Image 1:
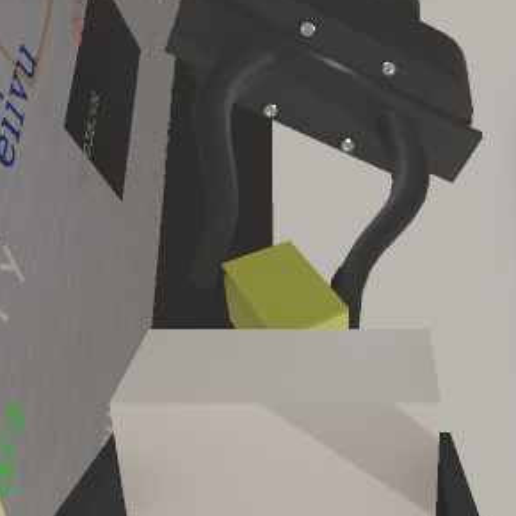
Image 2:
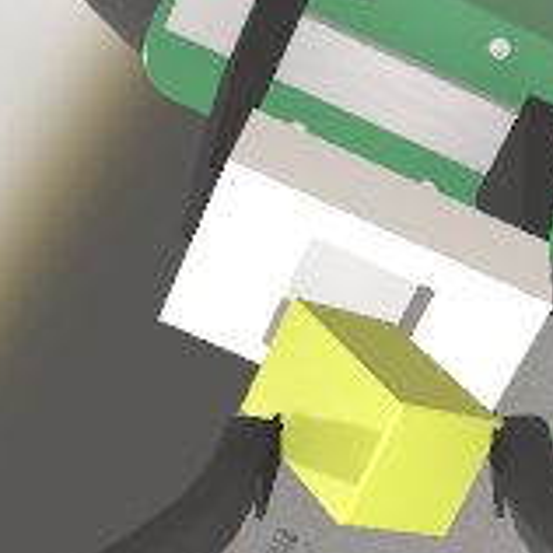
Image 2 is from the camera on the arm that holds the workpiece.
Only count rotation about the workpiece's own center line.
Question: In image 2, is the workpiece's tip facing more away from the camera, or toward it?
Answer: away
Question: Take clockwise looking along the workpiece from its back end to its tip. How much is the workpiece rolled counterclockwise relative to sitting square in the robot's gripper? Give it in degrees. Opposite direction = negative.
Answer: -31
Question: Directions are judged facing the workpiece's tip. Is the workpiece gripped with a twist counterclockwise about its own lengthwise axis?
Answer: yes
